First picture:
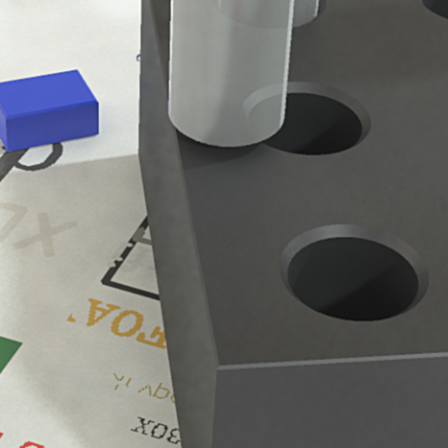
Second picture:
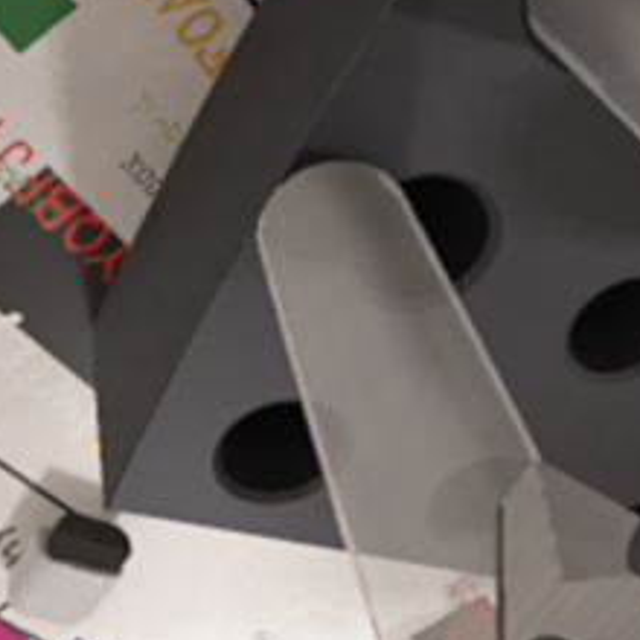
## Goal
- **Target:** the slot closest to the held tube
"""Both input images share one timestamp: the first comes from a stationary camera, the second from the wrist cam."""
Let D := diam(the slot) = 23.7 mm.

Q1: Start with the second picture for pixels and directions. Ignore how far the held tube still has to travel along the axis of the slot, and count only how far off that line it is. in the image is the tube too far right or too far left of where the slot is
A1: too far left
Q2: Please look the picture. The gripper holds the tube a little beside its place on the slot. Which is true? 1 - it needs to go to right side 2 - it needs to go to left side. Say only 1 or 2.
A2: 1
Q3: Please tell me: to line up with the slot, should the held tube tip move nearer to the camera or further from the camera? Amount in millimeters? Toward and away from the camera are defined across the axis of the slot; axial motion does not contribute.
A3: 12.3 mm further
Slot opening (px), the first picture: [305, 117]
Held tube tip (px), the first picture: [226, 117]
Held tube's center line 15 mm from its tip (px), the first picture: [229, 53]
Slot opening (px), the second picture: [423, 244]
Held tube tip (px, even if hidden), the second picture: [332, 225]
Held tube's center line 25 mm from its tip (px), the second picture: [370, 320]
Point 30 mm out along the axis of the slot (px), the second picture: [484, 358]
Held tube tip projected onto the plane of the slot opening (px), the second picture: [329, 219]
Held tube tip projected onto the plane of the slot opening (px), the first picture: [225, 124]
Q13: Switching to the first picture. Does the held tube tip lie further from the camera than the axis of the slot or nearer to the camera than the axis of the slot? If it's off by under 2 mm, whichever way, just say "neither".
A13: Nearer
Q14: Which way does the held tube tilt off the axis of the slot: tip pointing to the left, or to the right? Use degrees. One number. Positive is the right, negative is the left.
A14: 0
